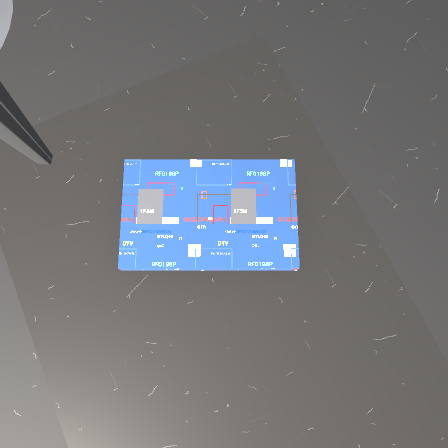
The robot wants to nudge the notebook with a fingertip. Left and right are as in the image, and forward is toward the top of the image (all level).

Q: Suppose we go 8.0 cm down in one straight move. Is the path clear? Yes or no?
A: Yes
